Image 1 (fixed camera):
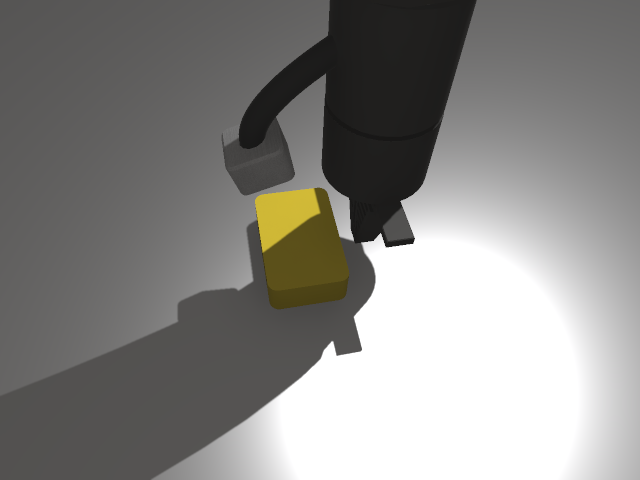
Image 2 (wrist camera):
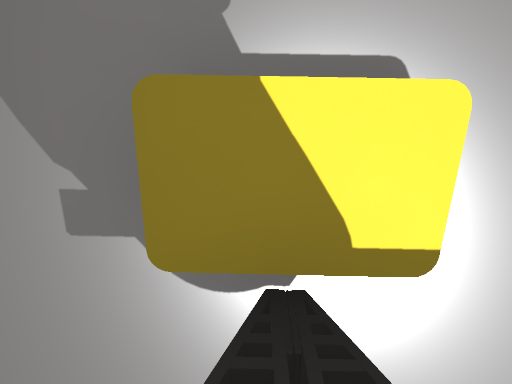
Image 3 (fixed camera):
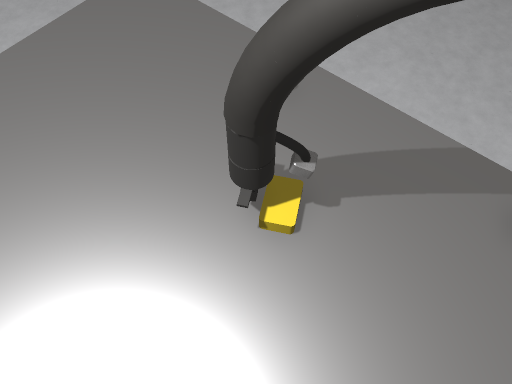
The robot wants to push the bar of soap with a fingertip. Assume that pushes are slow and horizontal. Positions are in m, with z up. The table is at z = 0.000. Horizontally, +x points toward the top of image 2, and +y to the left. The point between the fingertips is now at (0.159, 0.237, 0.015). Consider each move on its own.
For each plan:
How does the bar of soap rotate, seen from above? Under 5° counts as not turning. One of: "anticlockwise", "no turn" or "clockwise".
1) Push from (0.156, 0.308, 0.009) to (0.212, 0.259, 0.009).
clockwise
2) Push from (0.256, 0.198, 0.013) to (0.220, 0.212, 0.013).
clockwise
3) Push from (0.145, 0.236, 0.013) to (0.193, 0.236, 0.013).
no turn
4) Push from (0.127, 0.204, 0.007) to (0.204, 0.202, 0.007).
anticlockwise
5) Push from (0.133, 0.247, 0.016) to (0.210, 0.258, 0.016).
clockwise
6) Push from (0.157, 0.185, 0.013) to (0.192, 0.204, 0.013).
anticlockwise
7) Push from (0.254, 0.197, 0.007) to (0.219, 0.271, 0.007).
anticlockwise
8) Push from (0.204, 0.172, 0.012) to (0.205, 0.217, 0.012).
no turn
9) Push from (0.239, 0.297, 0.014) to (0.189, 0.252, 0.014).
anticlockwise
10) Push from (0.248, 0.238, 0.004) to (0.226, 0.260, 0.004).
anticlockwise
